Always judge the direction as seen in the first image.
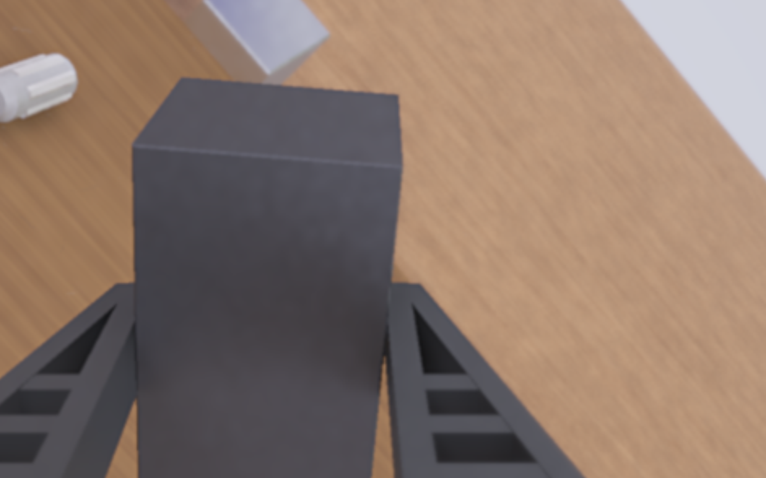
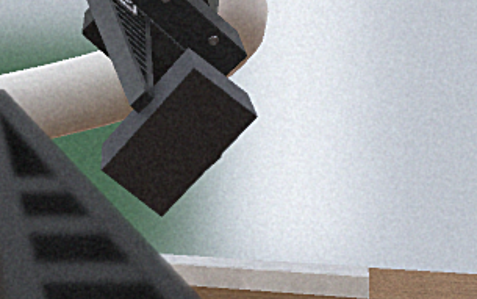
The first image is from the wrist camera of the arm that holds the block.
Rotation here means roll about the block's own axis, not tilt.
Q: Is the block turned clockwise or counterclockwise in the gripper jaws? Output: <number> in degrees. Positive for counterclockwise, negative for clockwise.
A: -4

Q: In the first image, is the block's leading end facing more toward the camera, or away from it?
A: away
